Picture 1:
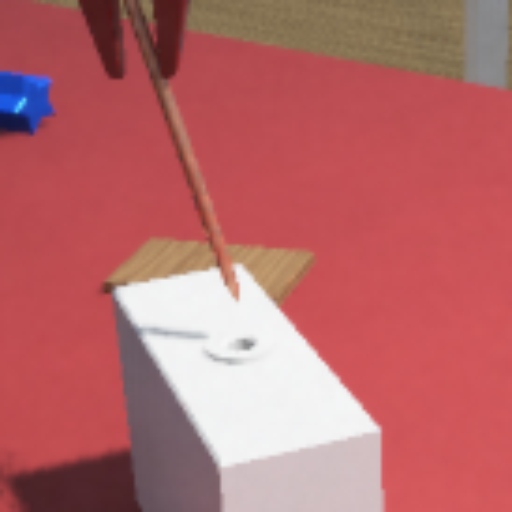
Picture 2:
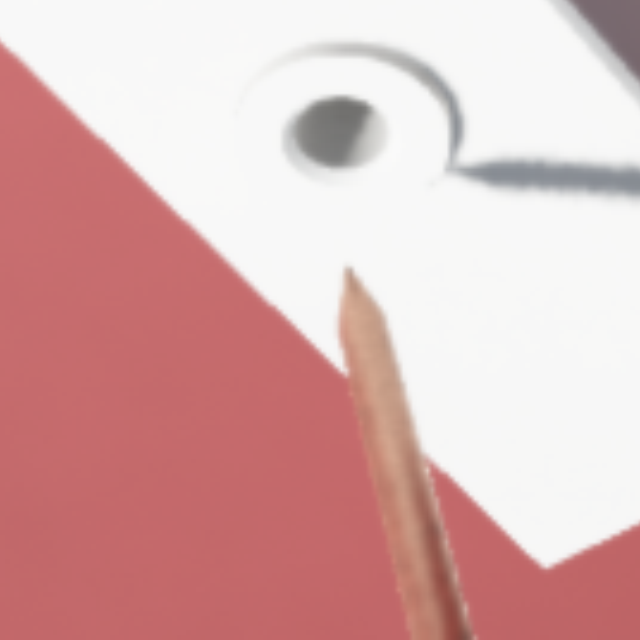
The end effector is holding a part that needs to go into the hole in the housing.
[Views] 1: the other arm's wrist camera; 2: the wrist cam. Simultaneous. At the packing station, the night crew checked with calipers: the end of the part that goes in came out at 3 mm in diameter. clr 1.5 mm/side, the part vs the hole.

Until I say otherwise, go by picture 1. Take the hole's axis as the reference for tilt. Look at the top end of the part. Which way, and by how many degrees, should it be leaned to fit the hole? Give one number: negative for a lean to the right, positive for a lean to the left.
-14°
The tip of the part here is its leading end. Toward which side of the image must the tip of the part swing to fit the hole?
Left
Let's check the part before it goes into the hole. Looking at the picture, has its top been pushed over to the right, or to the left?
Left
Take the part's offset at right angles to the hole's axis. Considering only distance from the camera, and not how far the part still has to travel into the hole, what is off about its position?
It is too far from the camera
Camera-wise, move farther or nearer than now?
Nearer
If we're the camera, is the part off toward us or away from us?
away from us
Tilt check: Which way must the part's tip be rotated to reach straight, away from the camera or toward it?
The tip must be rotated 7° away from the camera.
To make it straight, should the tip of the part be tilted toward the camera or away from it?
The tip should be tilted 7° away from the camera.
